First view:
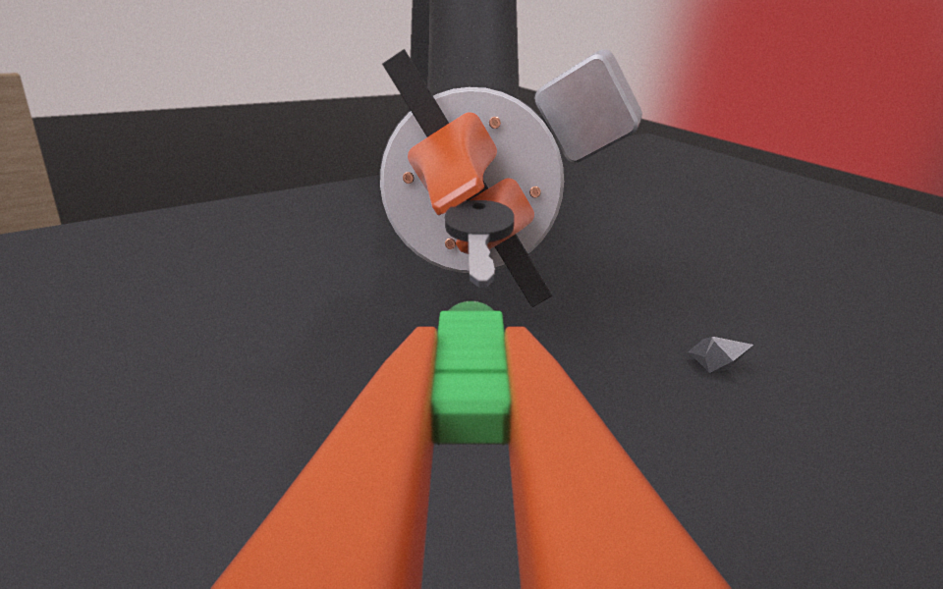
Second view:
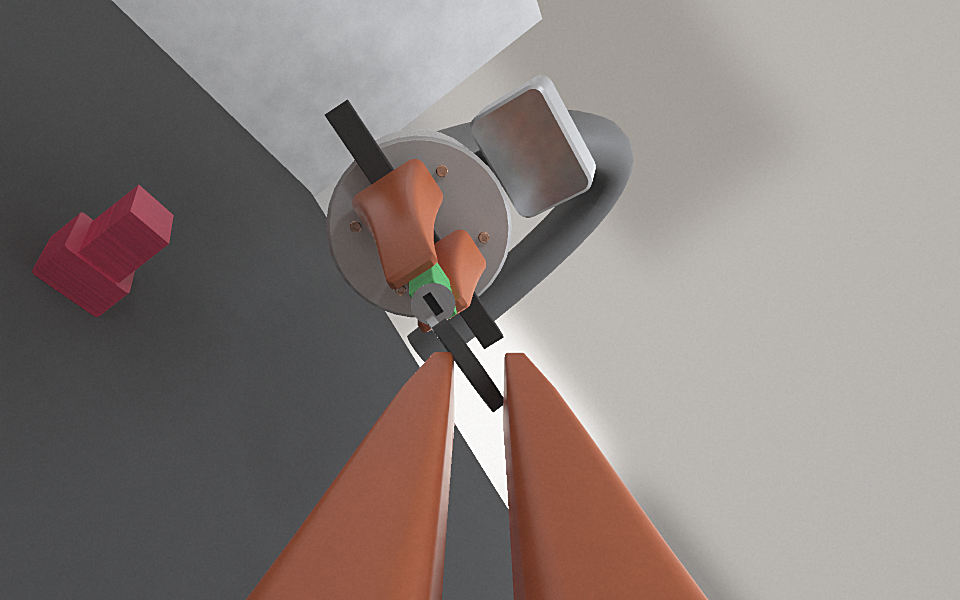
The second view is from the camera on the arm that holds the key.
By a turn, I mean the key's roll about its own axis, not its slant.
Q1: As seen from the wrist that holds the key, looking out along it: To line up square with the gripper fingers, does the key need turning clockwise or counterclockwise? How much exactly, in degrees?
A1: 32.7 degrees clockwise

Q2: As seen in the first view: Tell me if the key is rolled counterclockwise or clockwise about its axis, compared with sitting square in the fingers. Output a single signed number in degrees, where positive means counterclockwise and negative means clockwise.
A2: -32.7
